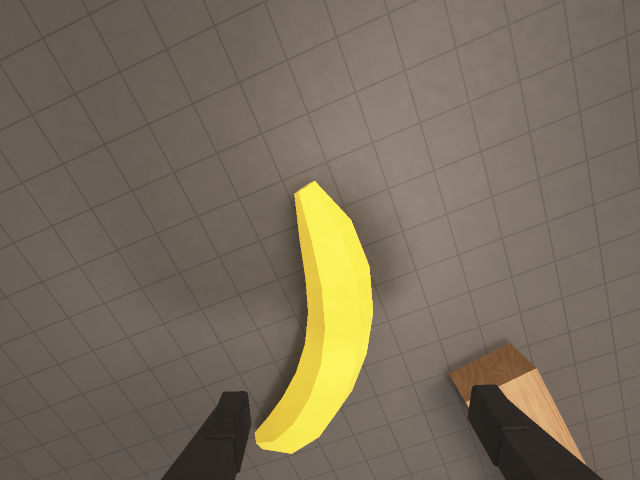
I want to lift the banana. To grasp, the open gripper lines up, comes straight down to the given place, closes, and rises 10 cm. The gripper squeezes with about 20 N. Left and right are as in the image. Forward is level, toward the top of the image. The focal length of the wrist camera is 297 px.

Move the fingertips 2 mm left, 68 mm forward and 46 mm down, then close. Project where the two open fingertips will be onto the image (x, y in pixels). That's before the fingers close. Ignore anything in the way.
(259, 183) and (434, 179)

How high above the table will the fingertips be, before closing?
18 mm

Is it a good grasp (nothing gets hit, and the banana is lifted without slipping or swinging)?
No.

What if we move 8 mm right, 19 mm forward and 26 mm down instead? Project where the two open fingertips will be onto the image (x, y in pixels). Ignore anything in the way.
(281, 316) and (463, 311)

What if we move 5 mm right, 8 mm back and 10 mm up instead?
(262, 453) and (498, 447)

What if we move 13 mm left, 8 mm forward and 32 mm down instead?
(235, 332) and (405, 328)

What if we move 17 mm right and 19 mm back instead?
(301, 452) and (508, 446)

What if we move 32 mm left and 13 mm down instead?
(169, 379) and (364, 374)
